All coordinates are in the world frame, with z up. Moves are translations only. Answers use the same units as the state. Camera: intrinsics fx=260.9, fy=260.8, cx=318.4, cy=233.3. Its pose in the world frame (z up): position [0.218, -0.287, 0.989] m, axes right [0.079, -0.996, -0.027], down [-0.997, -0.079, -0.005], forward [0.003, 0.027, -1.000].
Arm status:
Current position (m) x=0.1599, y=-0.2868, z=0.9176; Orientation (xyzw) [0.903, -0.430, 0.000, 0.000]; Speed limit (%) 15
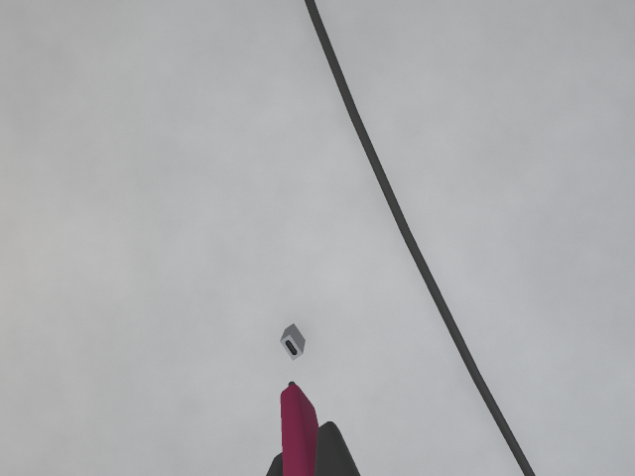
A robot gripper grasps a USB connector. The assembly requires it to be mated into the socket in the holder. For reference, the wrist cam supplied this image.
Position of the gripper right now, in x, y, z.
x=0.1599, y=-0.2868, z=0.9176

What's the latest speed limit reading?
15%
